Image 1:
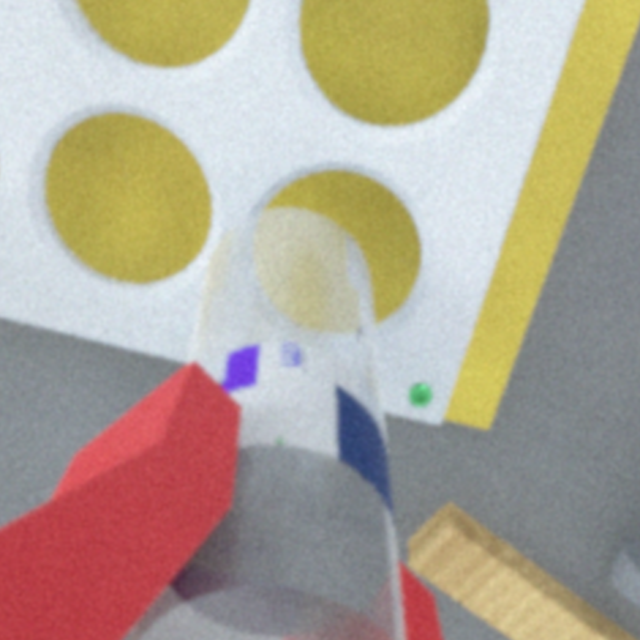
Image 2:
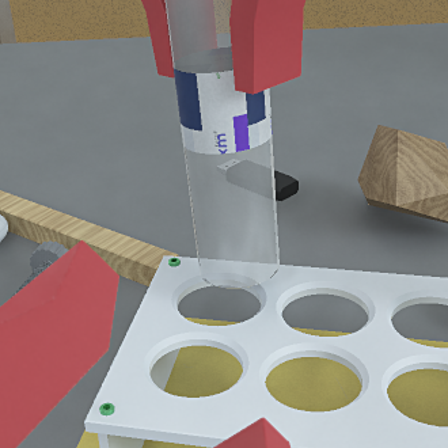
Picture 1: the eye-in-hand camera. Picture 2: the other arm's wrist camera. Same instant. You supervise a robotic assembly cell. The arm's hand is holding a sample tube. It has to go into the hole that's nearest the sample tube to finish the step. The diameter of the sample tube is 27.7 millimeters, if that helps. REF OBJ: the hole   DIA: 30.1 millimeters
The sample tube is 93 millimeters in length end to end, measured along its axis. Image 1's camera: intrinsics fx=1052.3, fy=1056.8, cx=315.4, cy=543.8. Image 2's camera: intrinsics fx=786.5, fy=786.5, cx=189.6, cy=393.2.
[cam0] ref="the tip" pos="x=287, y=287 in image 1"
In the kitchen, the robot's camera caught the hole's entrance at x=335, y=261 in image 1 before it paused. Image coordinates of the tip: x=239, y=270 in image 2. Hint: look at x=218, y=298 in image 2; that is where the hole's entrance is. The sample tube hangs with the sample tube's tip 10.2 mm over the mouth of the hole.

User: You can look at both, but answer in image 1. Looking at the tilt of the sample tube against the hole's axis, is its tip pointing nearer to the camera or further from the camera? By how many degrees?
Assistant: Nearer, 3°
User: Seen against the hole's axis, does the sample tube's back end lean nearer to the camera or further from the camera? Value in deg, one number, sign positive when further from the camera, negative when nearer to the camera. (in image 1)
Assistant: 3
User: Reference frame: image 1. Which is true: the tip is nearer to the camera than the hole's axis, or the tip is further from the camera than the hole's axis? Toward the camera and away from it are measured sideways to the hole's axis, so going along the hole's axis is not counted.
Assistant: Further
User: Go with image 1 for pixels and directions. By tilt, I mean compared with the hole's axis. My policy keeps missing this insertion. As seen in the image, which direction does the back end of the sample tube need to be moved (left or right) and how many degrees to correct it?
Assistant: Left, 5 degrees
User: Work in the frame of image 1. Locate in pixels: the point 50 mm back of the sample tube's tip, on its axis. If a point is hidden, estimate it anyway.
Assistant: x=279, y=453
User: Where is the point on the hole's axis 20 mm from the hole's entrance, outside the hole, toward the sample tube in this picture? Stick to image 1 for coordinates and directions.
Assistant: x=328, y=304
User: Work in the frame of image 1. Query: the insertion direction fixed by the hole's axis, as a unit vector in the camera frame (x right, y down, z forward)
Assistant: [0.07, -0.56, 0.83]
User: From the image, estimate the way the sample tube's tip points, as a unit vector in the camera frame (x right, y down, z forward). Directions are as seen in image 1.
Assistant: [0.00, -0.62, 0.79]
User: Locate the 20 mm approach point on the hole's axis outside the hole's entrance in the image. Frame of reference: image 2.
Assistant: x=217, y=248
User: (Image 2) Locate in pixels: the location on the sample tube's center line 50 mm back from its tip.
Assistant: x=226, y=125
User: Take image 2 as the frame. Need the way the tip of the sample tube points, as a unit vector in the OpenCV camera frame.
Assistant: [0.12, 0.80, 0.59]
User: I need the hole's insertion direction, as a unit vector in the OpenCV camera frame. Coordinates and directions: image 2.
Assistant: [0.05, 0.76, 0.65]
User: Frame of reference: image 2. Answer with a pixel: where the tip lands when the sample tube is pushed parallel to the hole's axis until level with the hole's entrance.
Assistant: x=239, y=295
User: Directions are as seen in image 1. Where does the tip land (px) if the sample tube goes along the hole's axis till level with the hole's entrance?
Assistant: x=293, y=266
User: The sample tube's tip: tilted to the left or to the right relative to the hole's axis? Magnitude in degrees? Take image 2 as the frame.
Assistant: Right, 4°
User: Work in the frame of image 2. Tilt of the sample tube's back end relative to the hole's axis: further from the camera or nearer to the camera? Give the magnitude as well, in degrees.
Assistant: Further, 4°
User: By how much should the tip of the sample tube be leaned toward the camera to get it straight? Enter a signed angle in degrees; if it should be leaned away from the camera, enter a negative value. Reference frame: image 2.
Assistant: -4°
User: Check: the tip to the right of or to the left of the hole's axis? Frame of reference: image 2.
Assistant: Right
